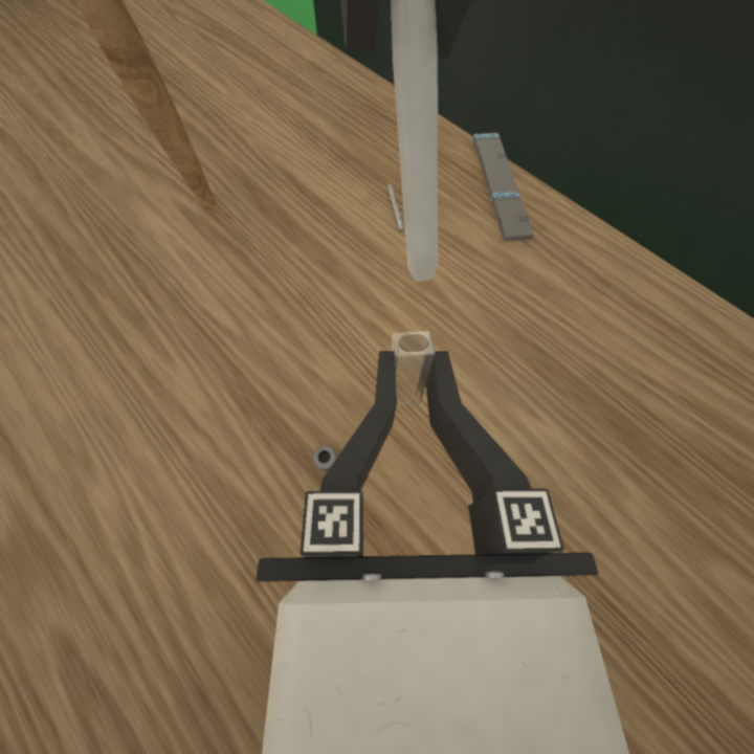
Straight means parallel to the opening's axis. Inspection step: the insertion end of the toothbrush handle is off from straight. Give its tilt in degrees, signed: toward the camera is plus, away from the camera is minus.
8.5°
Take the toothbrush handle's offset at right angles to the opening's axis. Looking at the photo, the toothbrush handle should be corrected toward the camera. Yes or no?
Yes
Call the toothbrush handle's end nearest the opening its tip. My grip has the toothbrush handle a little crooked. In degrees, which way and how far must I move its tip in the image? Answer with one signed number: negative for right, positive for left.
10.7°
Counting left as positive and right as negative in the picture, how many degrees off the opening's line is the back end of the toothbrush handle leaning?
10.7°
